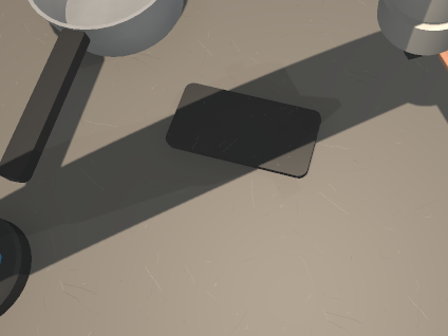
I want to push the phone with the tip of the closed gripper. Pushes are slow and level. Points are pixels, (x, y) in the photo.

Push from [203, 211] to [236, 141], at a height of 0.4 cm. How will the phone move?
It slides along with almost no turn.
